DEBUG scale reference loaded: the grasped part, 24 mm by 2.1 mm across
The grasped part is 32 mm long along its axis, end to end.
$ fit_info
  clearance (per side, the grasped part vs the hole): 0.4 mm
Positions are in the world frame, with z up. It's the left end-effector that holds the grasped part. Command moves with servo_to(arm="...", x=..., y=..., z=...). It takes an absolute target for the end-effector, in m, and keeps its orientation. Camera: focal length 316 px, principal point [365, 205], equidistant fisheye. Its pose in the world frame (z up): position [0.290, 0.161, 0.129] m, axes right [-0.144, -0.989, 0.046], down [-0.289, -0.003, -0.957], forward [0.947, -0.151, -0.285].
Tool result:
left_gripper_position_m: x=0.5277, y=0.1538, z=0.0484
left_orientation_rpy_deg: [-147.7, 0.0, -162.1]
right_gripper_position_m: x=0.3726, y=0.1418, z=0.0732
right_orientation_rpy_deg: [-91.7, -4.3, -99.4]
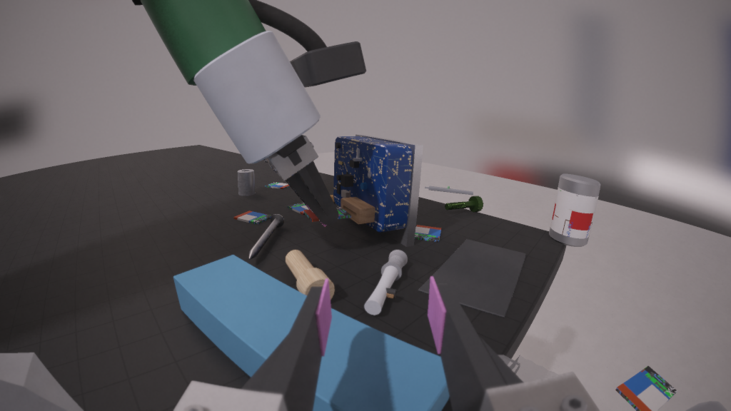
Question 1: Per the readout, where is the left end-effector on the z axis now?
0.0484 m

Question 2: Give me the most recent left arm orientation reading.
[-147.7, 0.0, -162.1]

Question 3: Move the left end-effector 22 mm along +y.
servo_to(arm="left", x=0.5277, y=0.1758, z=0.0484)
